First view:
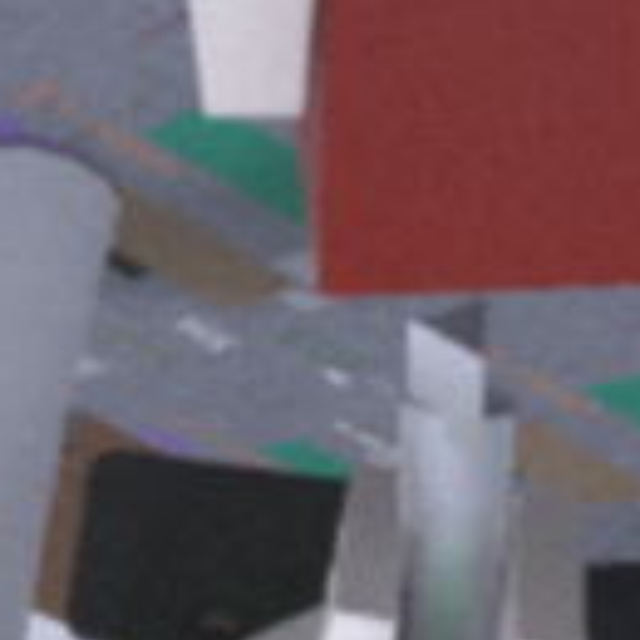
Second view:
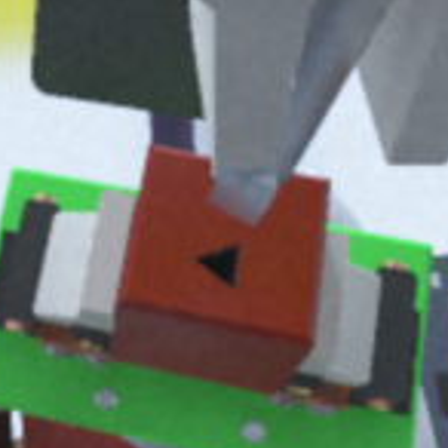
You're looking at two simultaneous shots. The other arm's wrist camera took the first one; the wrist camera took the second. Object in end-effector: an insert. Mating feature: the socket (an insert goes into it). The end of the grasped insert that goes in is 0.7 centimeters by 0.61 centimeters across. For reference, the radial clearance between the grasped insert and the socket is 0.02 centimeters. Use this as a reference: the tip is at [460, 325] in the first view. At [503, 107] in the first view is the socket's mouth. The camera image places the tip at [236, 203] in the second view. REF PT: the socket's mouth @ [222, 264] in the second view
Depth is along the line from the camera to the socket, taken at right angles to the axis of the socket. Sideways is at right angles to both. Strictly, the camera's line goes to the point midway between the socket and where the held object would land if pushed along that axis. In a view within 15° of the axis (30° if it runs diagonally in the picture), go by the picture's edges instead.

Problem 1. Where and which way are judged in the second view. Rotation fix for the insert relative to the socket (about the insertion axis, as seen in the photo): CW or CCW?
CW

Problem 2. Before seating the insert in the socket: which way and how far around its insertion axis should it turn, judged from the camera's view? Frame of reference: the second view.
clockwise 13°

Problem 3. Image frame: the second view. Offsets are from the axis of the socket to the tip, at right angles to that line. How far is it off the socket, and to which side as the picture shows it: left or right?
1.2 mm to the left

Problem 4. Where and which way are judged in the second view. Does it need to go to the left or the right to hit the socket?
right

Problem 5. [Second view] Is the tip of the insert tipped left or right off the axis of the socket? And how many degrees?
3° left
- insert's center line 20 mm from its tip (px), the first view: [454, 478]
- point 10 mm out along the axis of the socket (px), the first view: [490, 208]
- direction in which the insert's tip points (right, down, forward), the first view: [-0.12, -0.77, -0.62]
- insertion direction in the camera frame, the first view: [-0.07, -0.77, -0.64]
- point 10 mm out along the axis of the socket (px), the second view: [232, 241]
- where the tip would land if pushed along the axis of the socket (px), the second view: [214, 261]
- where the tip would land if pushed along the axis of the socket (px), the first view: [486, 109]
